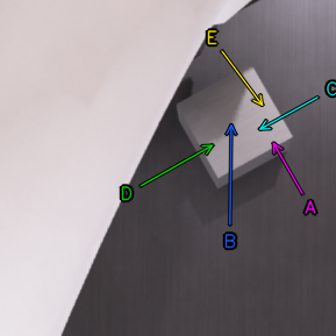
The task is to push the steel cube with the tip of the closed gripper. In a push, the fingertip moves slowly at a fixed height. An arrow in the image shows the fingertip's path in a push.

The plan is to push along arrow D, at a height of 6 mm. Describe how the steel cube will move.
It slides along with almost no turn.
